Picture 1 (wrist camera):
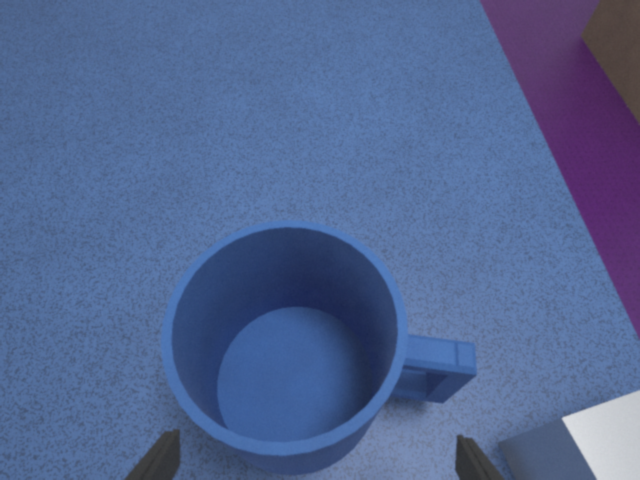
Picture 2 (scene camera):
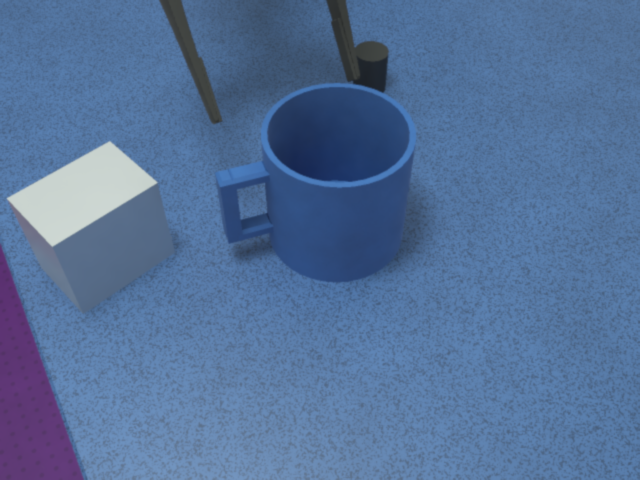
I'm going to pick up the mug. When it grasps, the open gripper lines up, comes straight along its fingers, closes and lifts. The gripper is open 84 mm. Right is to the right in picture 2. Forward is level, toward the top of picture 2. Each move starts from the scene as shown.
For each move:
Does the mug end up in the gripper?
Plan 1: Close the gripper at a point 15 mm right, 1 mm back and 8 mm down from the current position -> No
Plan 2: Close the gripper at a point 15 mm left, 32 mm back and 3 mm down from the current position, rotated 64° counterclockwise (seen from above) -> No
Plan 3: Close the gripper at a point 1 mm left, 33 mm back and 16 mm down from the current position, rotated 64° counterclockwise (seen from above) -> Yes
